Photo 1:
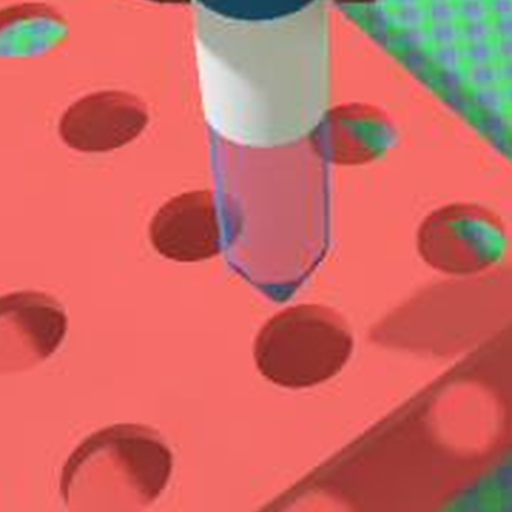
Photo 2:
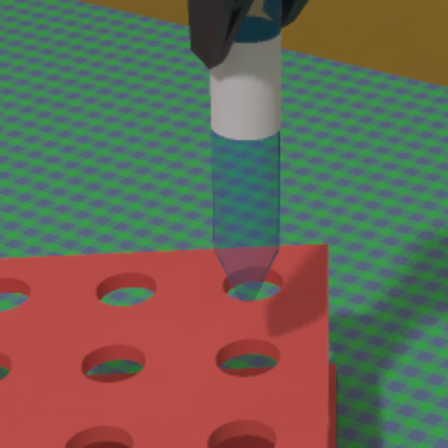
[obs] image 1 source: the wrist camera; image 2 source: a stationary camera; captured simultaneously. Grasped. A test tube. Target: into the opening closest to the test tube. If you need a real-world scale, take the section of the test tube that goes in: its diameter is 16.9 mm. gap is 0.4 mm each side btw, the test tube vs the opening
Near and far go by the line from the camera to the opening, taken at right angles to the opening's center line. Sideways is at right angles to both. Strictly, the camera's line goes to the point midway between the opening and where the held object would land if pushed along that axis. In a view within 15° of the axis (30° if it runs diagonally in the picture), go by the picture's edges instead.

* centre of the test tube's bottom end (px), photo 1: (279, 292)
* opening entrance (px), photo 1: (303, 344)
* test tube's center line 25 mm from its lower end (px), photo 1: (273, 201)
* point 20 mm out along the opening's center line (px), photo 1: (289, 279)
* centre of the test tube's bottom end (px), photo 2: (246, 298)
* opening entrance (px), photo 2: (247, 357)
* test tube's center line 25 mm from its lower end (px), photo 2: (246, 212)
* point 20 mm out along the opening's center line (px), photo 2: (241, 295)
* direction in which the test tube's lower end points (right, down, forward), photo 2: [-0.03, 0.80, 0.60]
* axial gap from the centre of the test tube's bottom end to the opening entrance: 20.9 mm
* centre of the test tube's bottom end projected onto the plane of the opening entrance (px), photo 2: (253, 363)
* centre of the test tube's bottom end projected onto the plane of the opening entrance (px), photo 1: (295, 359)
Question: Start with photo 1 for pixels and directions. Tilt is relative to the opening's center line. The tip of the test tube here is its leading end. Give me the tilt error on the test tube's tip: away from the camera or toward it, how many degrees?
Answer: Away from the camera, 3.1°
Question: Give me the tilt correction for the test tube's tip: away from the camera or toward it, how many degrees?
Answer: Toward the camera, 3.1°
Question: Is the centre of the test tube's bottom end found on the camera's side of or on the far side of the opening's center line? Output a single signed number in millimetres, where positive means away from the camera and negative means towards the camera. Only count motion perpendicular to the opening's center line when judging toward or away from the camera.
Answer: -2.6
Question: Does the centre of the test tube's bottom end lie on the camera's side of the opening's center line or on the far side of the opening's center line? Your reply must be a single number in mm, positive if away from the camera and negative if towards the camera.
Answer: -2.6
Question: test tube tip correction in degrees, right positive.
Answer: 4.6
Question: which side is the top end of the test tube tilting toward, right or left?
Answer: right
